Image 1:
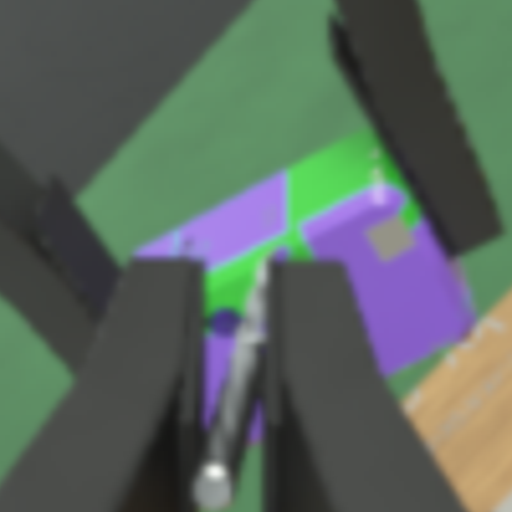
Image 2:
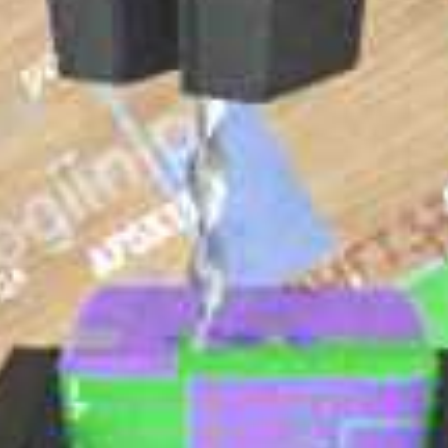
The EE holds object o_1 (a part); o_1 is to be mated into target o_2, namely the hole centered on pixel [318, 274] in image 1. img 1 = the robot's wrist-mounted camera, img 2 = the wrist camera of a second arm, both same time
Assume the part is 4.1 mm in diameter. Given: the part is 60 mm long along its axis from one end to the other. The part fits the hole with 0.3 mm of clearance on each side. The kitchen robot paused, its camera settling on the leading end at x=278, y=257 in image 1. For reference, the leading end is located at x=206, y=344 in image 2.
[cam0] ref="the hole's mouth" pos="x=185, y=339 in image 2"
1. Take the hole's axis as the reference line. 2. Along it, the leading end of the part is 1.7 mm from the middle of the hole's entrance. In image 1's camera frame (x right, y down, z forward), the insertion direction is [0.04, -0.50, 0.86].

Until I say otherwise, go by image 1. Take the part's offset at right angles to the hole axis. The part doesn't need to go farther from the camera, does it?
Yes, it does.
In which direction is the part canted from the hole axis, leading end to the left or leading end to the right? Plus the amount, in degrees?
right, 5.5 degrees
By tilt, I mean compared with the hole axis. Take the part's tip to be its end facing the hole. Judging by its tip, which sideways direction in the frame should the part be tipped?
Left
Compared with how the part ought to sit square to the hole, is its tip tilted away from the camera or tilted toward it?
Away from the camera
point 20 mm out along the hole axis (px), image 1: x=324, y=356
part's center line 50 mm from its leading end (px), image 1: x=226, y=439
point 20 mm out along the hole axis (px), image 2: x=181, y=163
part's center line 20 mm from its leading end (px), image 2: x=207, y=170
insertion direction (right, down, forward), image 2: [0.00, 0.88, 0.47]
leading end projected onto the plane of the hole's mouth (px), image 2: x=206, y=359
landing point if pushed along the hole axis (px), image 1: x=278, y=251
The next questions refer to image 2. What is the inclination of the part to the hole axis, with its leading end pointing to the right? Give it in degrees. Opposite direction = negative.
-1.0
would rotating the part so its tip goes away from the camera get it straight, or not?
no
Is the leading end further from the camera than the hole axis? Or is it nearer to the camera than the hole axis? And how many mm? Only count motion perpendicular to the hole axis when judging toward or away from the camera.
nearer, 5 mm
